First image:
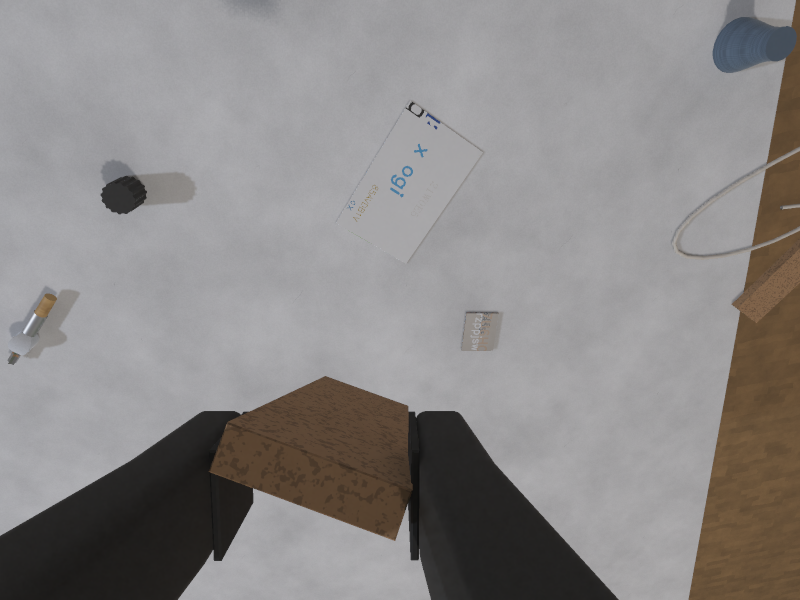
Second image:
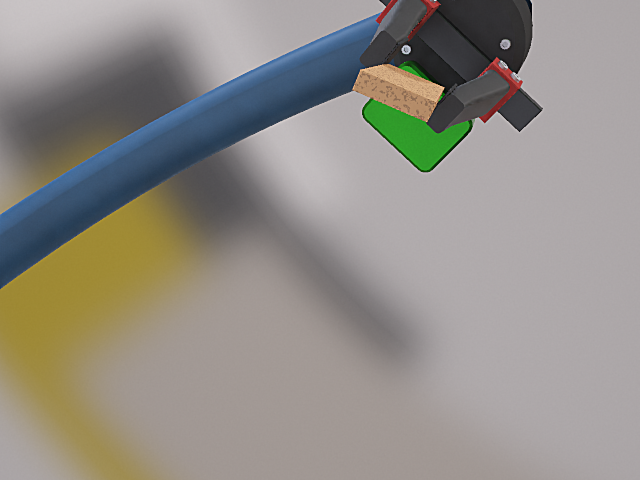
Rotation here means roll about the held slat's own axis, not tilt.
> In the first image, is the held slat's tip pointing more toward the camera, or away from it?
away

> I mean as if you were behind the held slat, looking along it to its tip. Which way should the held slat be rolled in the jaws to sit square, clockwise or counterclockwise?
counterclockwise

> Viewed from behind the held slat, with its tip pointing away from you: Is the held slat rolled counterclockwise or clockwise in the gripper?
clockwise

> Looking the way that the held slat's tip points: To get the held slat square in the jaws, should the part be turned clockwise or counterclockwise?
counterclockwise

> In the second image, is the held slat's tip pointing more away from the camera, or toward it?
toward

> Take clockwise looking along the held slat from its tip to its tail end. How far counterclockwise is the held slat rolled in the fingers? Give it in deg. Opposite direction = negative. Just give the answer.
19
